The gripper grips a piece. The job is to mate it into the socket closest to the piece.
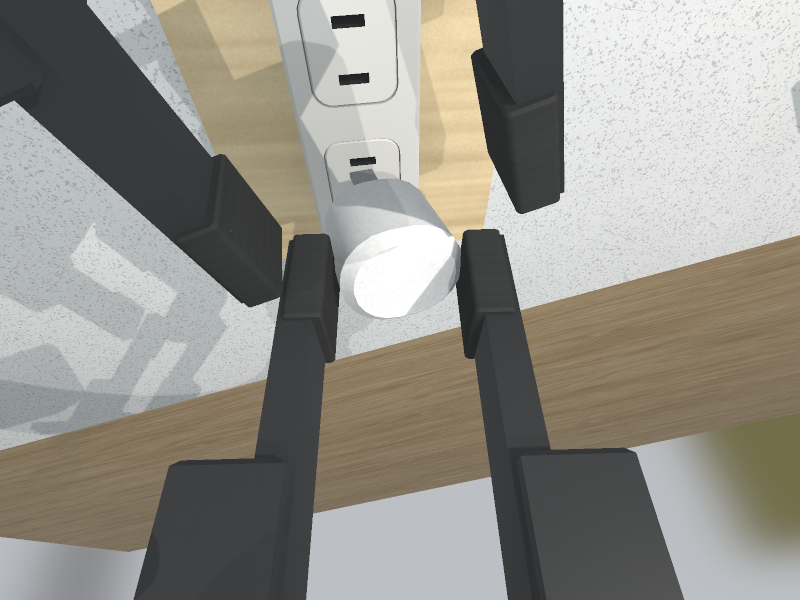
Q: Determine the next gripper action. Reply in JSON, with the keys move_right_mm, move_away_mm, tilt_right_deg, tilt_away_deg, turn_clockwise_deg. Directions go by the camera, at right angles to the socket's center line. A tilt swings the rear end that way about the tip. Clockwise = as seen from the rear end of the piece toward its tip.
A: {"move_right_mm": 0.9, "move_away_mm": 0.5, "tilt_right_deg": -9, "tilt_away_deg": 14, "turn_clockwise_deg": 0}

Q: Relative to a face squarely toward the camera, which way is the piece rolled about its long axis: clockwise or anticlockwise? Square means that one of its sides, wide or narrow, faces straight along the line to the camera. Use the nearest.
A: Clockwise

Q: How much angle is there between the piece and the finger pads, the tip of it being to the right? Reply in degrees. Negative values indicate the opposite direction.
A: -14
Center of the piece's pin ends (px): (363, 193)
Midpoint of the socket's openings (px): (364, 179)
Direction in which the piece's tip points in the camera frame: [-0.27, -0.60, 0.76]
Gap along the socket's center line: 7 mm
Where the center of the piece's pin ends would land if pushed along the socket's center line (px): (361, 178)
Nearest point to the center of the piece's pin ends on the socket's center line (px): (366, 194)
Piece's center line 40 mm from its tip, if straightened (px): (376, 307)
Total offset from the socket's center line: 1 mm
